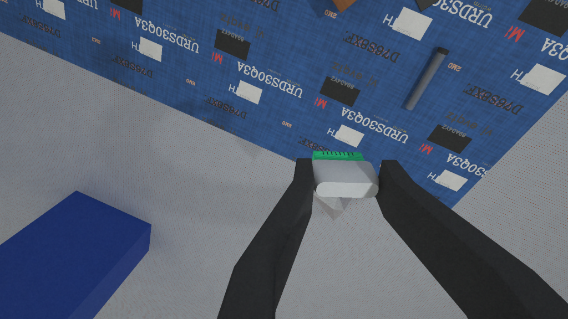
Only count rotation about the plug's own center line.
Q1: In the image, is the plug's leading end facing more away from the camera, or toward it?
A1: away
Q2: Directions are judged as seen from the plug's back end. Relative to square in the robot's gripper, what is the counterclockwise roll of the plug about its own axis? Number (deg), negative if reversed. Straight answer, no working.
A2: -2
